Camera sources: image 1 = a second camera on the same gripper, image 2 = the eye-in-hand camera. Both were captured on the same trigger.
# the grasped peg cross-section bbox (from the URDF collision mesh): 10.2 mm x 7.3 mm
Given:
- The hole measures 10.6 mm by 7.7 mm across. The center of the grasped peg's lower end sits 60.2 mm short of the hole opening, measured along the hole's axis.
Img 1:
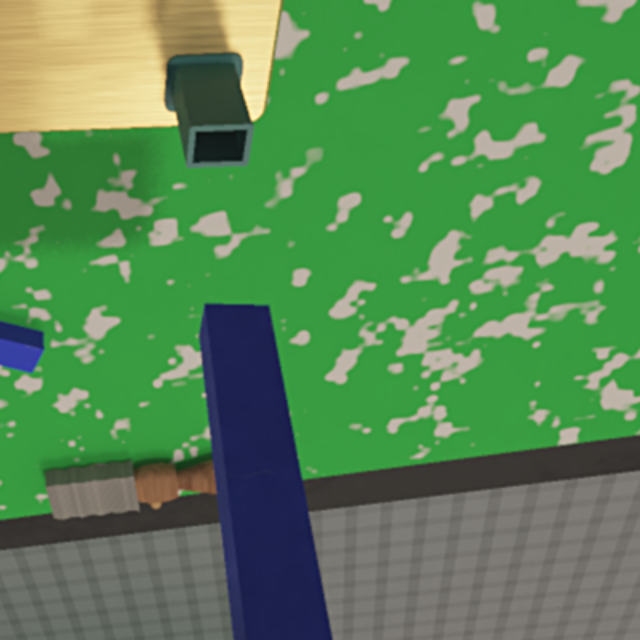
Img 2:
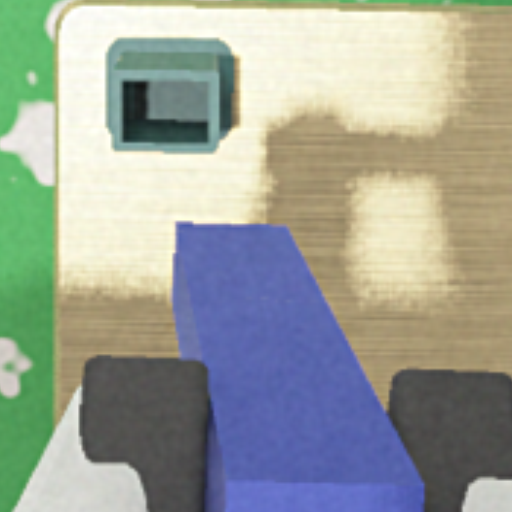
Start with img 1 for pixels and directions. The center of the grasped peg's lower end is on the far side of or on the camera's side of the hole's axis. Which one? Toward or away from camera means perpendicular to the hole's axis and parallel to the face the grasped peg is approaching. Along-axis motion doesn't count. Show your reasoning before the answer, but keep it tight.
Tip at x=233, y=320, hole at x=219, y=146
Gap along the axis ≈ 60.2 mm
Pushed straight in, it lands at x=187, y=119
Its miss has a component of 35.1 px towards the camera
Scale that way ≈ 4.07 px/mm
Offset = 35.1 / 4.07 = 8.6 mm
Answer: Camera's side
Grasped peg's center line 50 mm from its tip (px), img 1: x=274, y=589
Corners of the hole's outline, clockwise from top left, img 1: x=195, y=131, x=247, y=129, x=243, y=161, x=192, y=163
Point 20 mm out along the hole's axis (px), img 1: x=234, y=204
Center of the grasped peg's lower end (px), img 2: x=228, y=262
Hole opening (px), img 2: x=165, y=111
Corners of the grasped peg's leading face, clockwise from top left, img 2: x=174, y=221, x=286, y=225, x=282, y=303, x=171, y=299
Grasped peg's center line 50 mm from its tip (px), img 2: x=273, y=400
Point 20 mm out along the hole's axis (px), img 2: x=161, y=132
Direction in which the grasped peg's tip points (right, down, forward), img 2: [-0.09, -0.19, 0.98]
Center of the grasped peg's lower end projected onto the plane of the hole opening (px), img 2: x=224, y=168

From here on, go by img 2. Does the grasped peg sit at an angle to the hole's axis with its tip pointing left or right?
Left

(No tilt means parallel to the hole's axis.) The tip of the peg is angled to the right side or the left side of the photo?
It is angled to the left side.
